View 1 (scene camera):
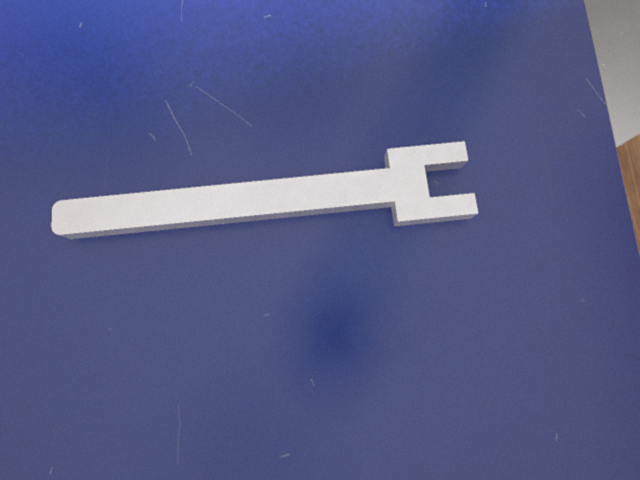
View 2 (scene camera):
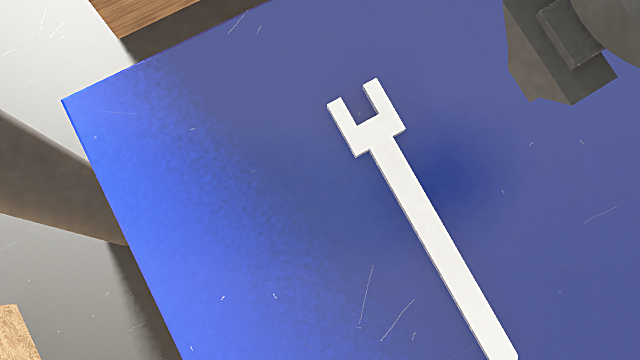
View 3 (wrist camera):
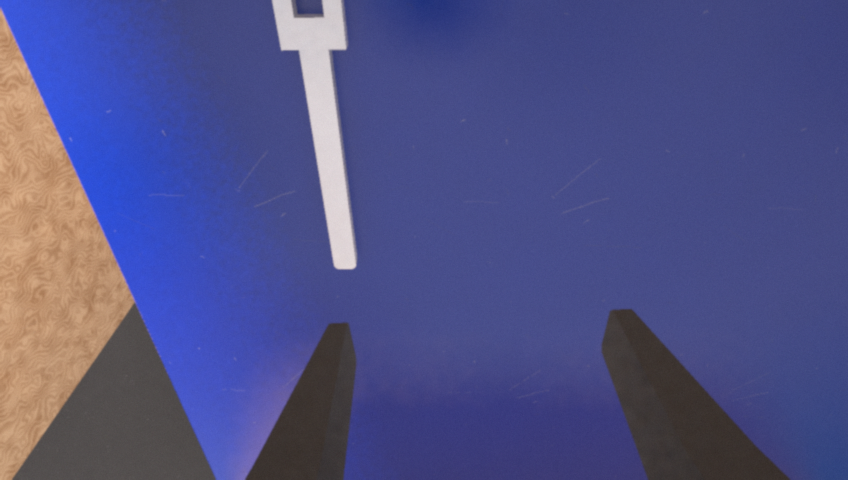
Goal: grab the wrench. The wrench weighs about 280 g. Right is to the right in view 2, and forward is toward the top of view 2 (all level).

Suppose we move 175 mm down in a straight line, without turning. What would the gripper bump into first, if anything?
Nothing
